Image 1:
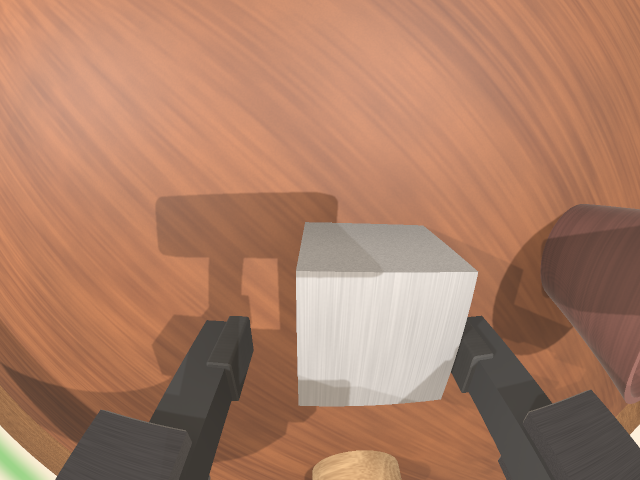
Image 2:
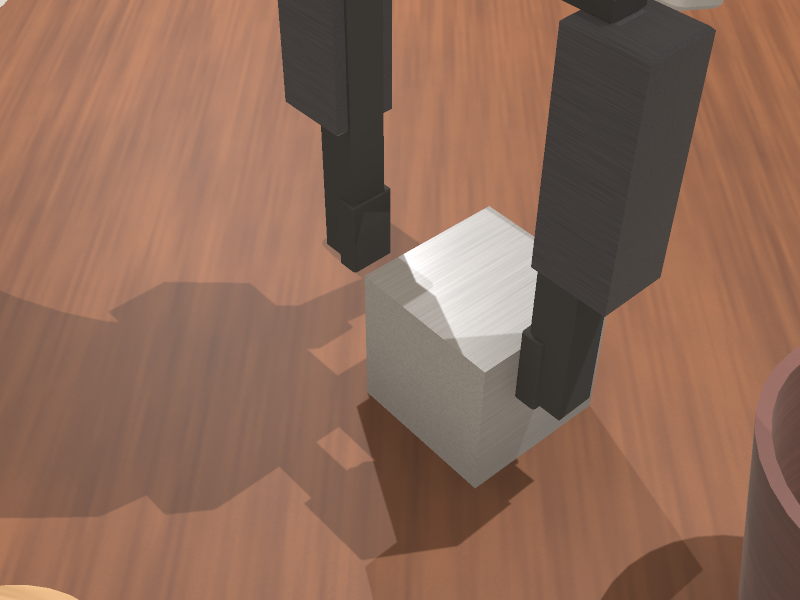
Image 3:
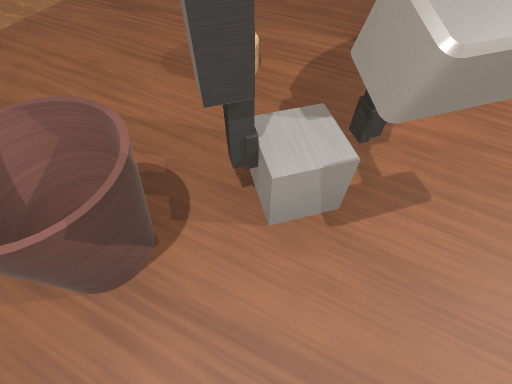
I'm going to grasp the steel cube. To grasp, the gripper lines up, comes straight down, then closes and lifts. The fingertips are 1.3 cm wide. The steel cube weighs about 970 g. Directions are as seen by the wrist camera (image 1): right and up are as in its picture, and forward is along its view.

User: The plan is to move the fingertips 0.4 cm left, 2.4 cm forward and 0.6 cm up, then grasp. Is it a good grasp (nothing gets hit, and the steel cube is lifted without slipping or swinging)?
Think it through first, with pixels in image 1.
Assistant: Open fingertips: (253, 304) and (411, 303)
Their height above the table: 0.9 cm
Way in: a finger hits the steel cube at (447, 377).
Answer: No.
